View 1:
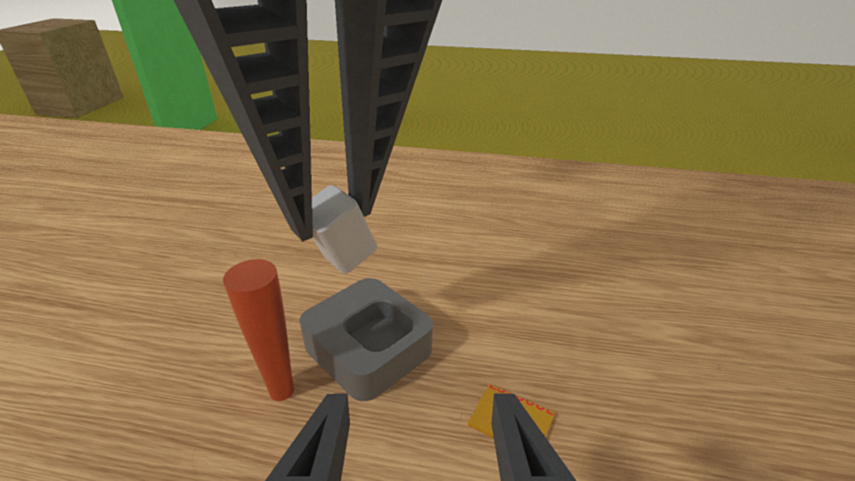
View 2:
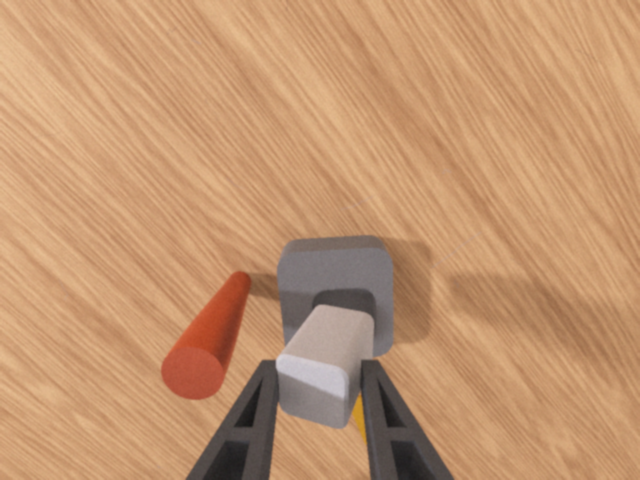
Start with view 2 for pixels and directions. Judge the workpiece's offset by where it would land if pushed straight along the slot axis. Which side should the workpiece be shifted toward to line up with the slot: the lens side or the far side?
the far side
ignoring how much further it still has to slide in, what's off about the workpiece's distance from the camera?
it's too close
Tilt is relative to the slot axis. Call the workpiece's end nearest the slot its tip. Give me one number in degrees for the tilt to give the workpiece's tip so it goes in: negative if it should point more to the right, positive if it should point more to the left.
+20.5°
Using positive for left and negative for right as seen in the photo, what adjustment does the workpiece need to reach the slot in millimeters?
-1.0 mm
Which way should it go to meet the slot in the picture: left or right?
Right
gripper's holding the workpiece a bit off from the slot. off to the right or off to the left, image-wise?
to the left
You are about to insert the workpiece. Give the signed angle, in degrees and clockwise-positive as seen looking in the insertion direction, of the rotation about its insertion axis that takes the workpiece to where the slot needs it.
-3.8°
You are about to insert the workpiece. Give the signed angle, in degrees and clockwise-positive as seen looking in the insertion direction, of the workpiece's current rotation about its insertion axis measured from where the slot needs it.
+3.8°
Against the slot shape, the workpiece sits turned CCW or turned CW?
CW
